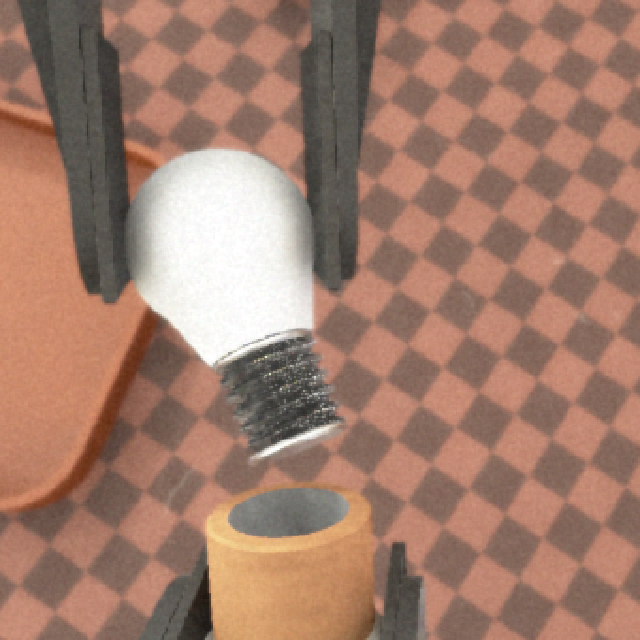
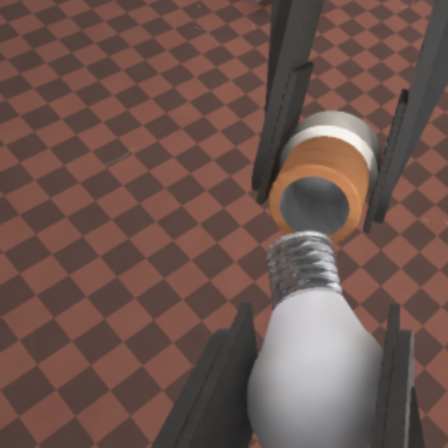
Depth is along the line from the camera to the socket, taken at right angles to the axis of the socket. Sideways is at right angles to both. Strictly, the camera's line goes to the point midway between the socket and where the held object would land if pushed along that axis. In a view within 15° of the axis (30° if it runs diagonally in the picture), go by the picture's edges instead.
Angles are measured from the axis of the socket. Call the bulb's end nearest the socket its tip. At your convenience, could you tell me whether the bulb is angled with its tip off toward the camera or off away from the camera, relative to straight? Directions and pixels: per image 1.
Toward
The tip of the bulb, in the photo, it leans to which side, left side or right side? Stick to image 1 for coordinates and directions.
right
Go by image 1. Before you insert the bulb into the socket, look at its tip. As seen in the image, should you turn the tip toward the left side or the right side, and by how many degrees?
The left side, 18 degrees
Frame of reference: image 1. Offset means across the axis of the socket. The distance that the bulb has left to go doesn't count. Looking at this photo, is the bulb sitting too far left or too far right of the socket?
It's sitting too far right.
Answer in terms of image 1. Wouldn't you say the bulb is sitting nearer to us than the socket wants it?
No
